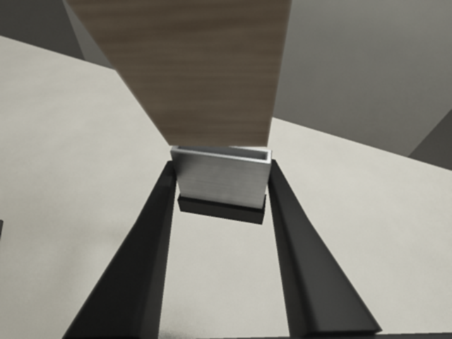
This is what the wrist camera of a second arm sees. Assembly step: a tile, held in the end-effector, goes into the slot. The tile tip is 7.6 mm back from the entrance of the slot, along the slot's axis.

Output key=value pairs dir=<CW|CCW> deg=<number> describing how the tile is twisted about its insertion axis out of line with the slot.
dir=CCW deg=6.4
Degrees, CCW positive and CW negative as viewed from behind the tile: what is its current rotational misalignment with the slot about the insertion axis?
6.4°
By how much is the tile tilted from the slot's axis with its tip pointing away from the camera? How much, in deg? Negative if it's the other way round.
20.9
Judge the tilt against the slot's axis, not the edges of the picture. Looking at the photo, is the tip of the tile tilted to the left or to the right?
To the right.
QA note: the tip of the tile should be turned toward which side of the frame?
Left
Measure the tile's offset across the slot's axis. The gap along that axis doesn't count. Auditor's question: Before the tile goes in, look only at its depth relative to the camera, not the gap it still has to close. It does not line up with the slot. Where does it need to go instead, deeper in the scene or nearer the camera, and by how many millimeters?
Deeper in the scene, 4 mm
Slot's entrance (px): (221, 150)
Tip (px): (217, 142)
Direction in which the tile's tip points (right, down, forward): [0.09, 0.34, 0.94]
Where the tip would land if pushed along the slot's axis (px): (218, 159)
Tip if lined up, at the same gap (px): (220, 133)
